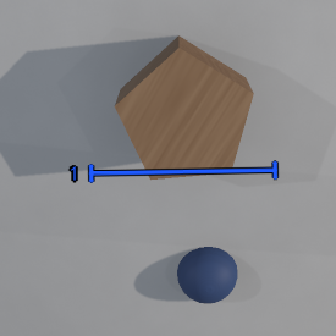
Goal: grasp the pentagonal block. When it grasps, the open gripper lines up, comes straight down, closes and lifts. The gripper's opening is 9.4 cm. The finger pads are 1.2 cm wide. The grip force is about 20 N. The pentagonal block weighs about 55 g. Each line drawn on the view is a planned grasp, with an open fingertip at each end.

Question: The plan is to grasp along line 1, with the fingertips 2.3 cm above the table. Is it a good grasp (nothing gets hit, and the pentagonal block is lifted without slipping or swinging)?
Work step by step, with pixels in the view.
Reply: Open fingertips: (91, 173) and (275, 170)
Way in: clear.
The fingers overlap it by 1.0 cm from their tips.
Width at the pads: 4.2 cm
Once gripped, the pads press on it about 20° from head-on.
Weight: about 55 g
Center of mass: (185, 112), 2.7 cm horizontally from the middle of where it's gripped
The pads can hold that.
Answer: Yes.
